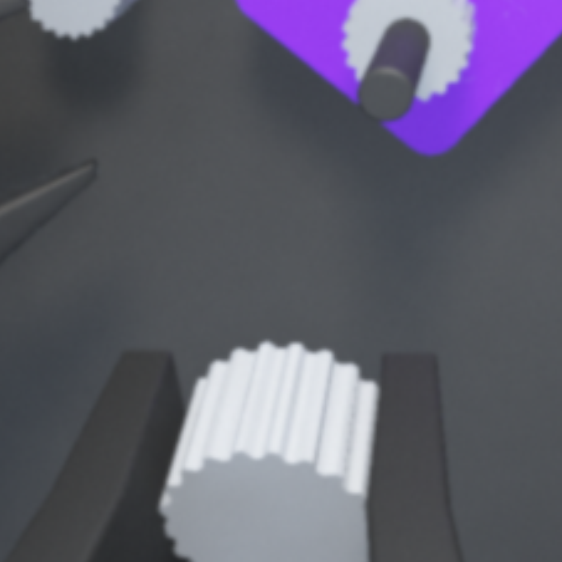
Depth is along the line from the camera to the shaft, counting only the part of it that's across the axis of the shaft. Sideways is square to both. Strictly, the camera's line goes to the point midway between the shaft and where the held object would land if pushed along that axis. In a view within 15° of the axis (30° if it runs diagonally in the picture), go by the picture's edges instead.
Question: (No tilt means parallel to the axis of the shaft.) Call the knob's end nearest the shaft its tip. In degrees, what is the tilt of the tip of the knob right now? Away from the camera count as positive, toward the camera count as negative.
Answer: -6°

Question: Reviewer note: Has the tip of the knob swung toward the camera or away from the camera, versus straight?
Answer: The tip has swung 6° toward the camera.

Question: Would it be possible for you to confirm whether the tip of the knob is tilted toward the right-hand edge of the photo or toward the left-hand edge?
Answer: It is tilted toward the left-hand edge.

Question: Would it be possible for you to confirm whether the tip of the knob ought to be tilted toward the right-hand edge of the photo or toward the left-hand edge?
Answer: It ought to be tilted toward the right-hand edge.

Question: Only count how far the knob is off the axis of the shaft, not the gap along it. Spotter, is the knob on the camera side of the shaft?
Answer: No

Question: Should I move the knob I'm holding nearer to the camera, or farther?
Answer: I should move it nearer.

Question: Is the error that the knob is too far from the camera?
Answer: Yes
